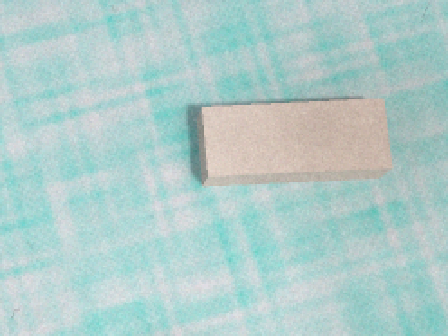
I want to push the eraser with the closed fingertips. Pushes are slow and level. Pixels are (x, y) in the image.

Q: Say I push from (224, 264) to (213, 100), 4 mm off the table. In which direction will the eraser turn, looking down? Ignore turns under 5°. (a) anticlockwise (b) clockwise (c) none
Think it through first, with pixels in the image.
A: In the image, it goes mostly up.
The center of mass is at (291, 143).
The push's line passes left of the center of mass.
Pushing up, left of the center of mass, turns it clockwise.
Answer: b
